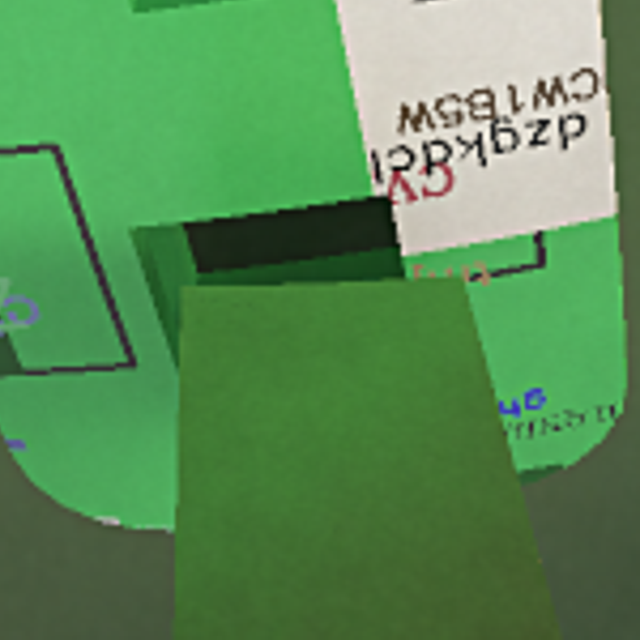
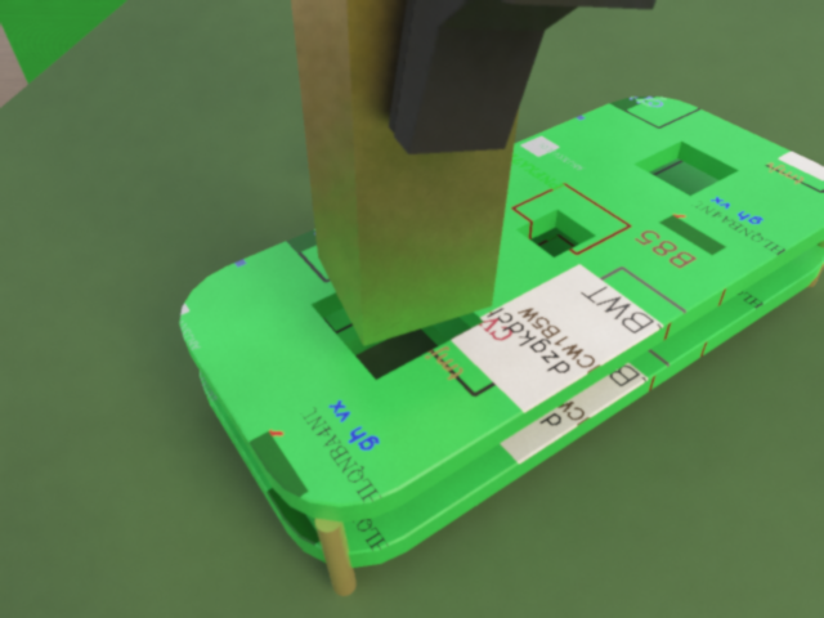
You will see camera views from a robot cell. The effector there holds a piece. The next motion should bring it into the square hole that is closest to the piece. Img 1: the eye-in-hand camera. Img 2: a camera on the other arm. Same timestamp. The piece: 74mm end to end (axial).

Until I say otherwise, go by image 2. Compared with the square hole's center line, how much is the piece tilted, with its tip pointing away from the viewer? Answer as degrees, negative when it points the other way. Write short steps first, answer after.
Tip at (402, 280)
50 mm back along its center line: (404, 58)
If it were straight, that would be at (385, 54)
The difference has a component of 4.3 px toward the viewer
At about 2.63 px/mm, that's 4.3 / 2.63 = 1.6 mm
Its back end leans asin(1.6 / 50) = 2° that way, so its tip points away from the viewer
=> 2
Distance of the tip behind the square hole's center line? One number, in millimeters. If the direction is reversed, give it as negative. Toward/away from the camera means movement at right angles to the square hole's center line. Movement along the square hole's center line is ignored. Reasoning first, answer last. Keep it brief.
Image 2: tip at (402, 280), square hole at (395, 312)
Image 1: tip at (321, 380), square hole at (282, 304)
Let g be the gap along the axis, d the offset away from image 2's camera, and s the offset to the right in image 2
s ≈ 2.0 mm
In image 2 it looks 6.7 mm out along the axis: 0.72 g + 0.69 d - 0.01 s = 6.7
In image 1 it looks 4.2 mm across the axis (right is positive): -0.94 d + 0.33 s = 4.2
Solving: g = 12.9 mm, d = -3.8 mm
=> -3.8
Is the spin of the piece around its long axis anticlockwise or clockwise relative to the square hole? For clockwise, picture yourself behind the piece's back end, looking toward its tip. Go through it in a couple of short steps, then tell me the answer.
Across its tip, its midline runs from (339, 298) to (461, 263)
Matched to the square hole, that would run from (344, 306) to (455, 256)
So it's rolled about 11° clockwise
=> clockwise
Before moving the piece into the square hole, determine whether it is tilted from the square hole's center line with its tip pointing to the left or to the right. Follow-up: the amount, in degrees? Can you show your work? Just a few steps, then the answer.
Tip at (402, 280)
50 mm back along its center line: (404, 58)
If it were straight, that would be at (385, 54)
The difference has a component of 18.4 px to the right
At about 6.08 px/mm, that's 18.4 / 6.08 = 3.0 mm
Its back end leans asin(3.0 / 50) = 3° that way, so its tip points to the left
=> 3° left
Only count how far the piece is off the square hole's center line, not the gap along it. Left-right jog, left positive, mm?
2.0 mm
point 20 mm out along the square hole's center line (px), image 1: (281, 431)
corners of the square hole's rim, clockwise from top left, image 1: (127, 228), (390, 193), (424, 368), (186, 398)
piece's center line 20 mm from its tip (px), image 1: (336, 517)
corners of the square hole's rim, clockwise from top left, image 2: (310, 304), (412, 256), (484, 321), (375, 380)
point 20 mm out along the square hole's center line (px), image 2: (389, 245)
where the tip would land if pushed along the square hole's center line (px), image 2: (405, 323)
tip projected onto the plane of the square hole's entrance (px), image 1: (318, 301)
